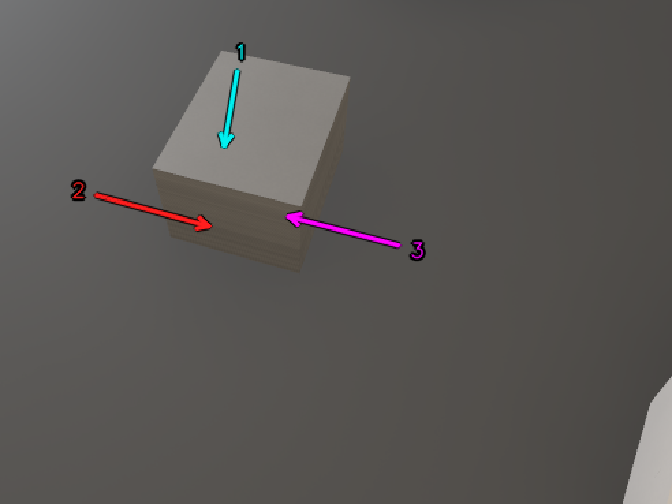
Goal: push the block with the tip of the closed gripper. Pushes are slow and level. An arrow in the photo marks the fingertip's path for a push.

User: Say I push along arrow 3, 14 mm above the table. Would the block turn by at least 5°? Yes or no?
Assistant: Yes
